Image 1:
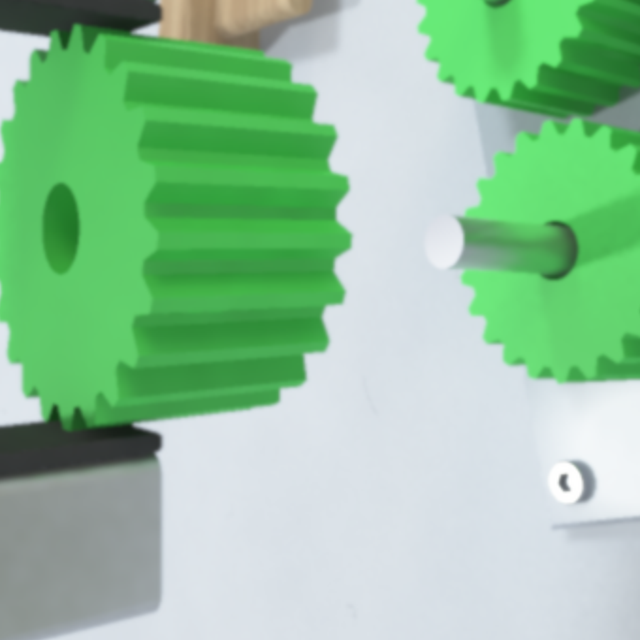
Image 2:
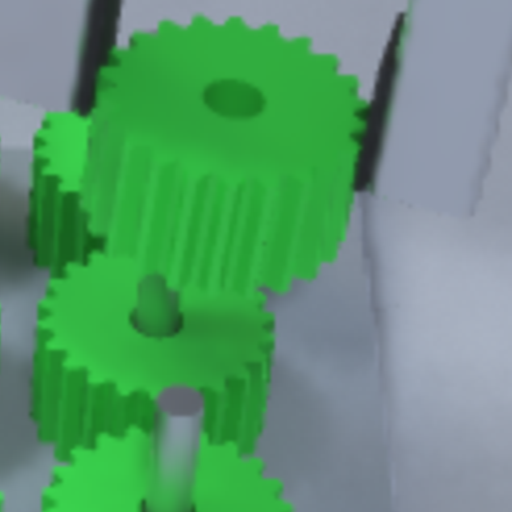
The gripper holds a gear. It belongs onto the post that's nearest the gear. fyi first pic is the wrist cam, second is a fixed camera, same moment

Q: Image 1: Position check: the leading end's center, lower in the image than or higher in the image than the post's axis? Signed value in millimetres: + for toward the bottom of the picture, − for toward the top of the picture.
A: 0.5

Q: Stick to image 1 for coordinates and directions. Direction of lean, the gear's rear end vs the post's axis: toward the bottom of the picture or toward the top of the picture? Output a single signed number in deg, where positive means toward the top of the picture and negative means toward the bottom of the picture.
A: -3

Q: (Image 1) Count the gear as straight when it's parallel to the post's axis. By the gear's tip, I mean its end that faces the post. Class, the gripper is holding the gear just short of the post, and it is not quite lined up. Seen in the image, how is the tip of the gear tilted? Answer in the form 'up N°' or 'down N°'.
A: up 3°

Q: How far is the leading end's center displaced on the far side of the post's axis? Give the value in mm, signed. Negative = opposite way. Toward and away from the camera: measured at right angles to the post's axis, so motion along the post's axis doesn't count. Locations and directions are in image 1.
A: -2.6

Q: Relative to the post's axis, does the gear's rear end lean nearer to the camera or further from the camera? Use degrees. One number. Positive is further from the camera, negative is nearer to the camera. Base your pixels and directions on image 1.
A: 0
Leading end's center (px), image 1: (239, 230)
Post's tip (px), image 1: (443, 241)
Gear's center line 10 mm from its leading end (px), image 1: (127, 229)
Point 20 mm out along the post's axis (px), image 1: (278, 227)
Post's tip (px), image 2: (180, 401)
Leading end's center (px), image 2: (212, 209)
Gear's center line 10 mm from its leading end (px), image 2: (226, 137)
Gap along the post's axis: 25.7 mm
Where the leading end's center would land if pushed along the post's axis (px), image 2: (191, 387)
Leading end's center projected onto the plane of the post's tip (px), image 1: (462, 247)

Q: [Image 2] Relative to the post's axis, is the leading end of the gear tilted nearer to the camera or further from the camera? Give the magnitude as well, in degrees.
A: 1 degree further
